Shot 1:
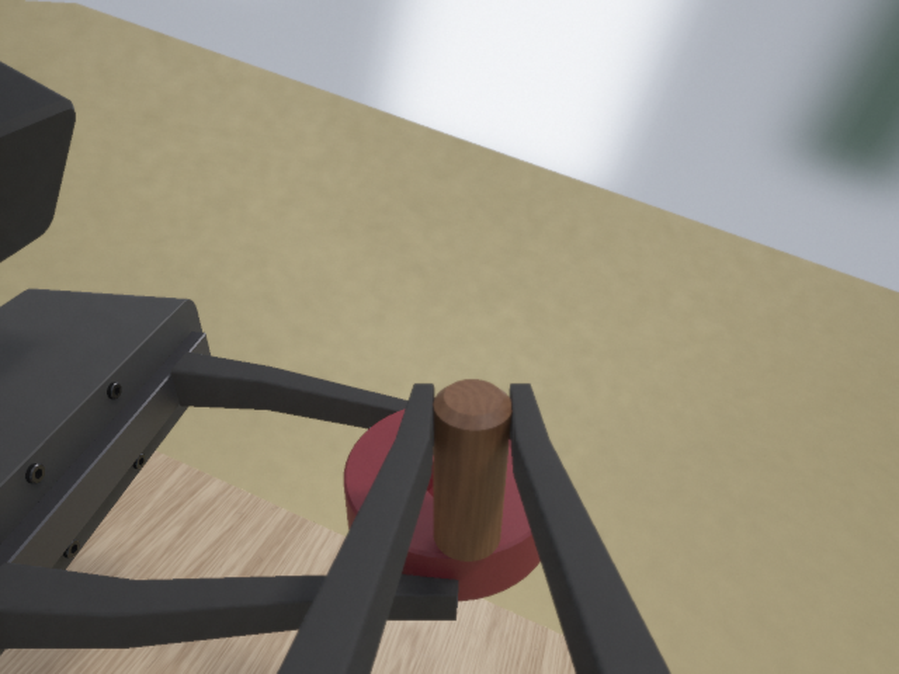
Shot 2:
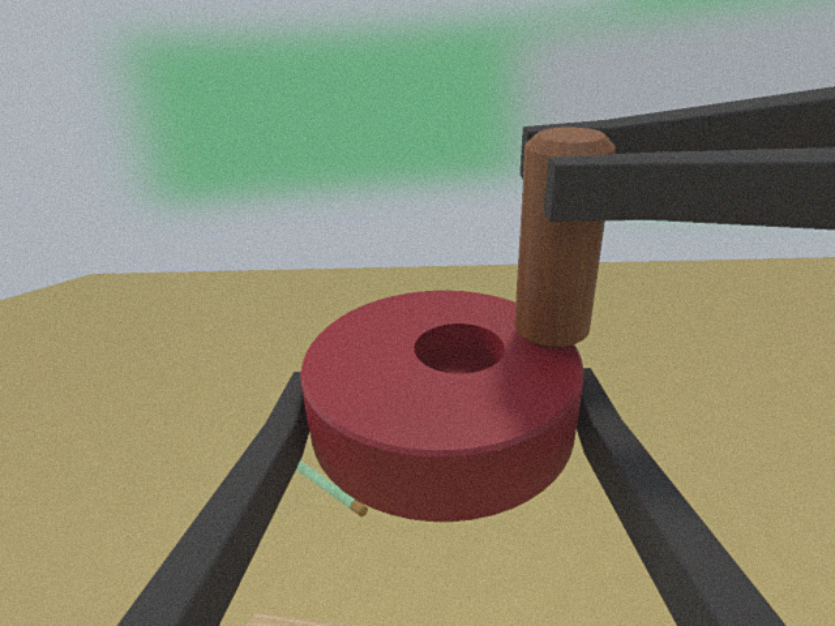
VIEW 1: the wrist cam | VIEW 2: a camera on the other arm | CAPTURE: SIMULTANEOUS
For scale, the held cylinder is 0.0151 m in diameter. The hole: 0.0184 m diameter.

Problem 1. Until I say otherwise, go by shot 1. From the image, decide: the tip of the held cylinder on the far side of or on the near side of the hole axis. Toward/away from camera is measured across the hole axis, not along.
near side
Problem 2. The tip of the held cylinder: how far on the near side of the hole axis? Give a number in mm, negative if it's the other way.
19
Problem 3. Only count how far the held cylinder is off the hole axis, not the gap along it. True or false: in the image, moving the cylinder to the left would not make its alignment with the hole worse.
True
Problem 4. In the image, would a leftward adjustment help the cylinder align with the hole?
Yes
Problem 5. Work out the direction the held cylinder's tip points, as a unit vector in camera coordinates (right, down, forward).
[-0.02, 0.85, 0.53]
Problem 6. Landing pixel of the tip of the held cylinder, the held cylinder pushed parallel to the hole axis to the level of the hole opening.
x=466, y=540
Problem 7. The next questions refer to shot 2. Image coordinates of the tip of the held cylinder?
x=550, y=333
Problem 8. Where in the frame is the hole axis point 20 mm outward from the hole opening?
x=459, y=257
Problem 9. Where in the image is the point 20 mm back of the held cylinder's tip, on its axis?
x=559, y=244
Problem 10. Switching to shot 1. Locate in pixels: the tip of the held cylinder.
x=466, y=538
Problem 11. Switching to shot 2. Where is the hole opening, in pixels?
x=458, y=346
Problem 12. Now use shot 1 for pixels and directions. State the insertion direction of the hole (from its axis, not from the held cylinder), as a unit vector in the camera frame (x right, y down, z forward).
[-0.02, 0.85, 0.53]
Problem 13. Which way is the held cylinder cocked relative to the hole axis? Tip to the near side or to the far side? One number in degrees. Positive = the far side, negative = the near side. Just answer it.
0
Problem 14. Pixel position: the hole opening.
x=459, y=478
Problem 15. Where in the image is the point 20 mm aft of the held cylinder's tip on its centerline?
x=469, y=474
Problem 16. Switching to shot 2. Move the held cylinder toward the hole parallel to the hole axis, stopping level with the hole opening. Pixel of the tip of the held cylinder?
x=550, y=336
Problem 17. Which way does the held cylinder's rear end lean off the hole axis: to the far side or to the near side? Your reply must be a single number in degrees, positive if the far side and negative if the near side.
0
